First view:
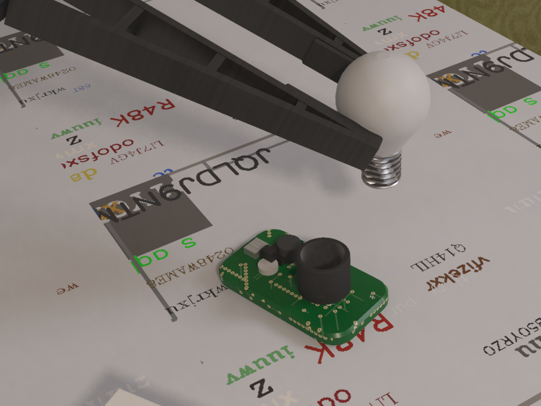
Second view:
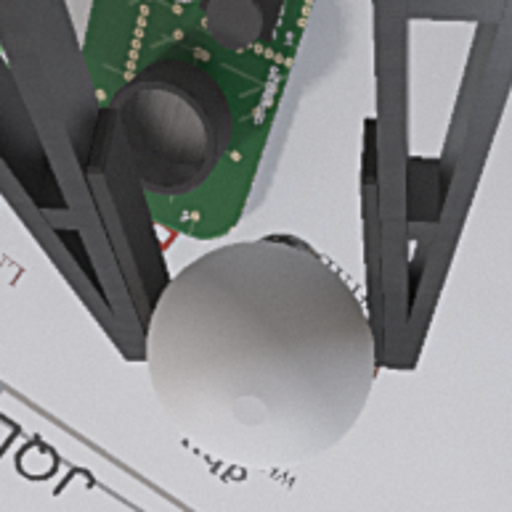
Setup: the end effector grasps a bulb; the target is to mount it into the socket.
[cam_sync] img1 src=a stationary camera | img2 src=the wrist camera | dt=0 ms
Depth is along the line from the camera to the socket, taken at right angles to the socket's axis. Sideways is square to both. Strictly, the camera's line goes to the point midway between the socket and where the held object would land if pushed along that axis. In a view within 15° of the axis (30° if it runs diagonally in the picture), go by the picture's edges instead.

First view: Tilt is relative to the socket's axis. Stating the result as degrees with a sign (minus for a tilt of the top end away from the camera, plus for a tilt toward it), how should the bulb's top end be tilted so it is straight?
+2°
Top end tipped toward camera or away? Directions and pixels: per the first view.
away
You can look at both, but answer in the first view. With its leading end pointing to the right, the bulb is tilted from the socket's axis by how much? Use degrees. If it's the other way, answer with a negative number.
-1
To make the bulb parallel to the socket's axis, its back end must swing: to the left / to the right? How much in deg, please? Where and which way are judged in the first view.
Left, 1°
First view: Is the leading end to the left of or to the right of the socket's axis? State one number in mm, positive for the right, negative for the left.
17.7
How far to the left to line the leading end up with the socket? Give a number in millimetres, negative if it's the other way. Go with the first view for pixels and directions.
17.7
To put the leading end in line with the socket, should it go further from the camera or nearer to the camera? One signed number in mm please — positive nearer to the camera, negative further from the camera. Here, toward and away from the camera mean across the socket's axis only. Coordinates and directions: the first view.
15.1
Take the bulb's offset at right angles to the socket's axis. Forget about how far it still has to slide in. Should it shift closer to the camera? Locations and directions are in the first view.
Yes
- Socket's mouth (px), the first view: [322, 254]
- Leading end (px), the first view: [381, 178]
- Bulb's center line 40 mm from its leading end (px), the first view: [383, 57]
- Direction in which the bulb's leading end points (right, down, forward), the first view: [0.06, 0.81, 0.59]
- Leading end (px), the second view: [284, 272]
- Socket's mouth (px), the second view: [160, 139]
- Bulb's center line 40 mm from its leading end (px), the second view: [250, 408]
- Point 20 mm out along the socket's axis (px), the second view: [125, 179]
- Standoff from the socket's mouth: 16.4 mm
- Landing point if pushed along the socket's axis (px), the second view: [297, 233]
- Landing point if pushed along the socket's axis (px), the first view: [380, 221]
